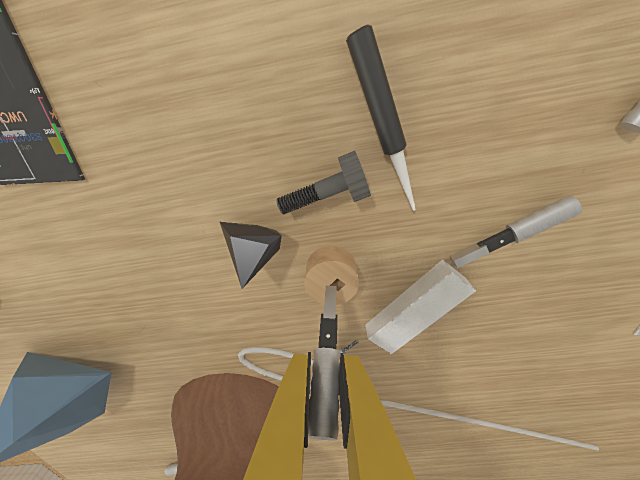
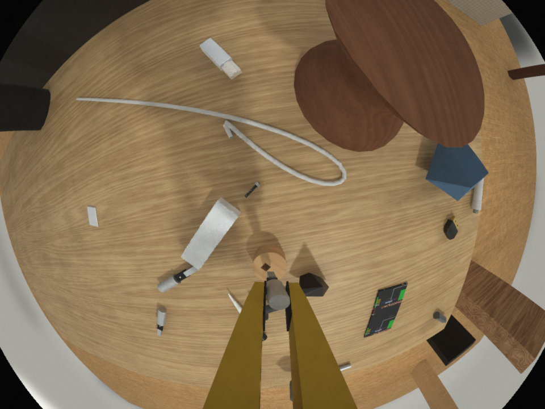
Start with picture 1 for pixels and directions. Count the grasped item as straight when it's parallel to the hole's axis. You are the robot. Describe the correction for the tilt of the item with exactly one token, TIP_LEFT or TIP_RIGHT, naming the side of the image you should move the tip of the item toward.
TIP_LEFT

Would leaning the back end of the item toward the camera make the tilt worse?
No

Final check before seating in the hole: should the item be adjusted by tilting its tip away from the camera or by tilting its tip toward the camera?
It should be adjusted by tilting its tip 20° away from the camera.

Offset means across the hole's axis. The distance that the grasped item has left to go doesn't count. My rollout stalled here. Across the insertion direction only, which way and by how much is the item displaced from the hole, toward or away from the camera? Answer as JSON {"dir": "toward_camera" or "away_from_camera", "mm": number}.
{"dir": "toward_camera", "mm": 3.5}

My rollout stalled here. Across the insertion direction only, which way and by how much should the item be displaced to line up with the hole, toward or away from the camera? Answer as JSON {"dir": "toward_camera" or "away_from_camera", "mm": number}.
{"dir": "away_from_camera", "mm": 3.5}

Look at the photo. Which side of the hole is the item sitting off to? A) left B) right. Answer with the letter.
A

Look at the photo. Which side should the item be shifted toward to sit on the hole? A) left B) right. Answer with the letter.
B

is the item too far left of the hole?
yes
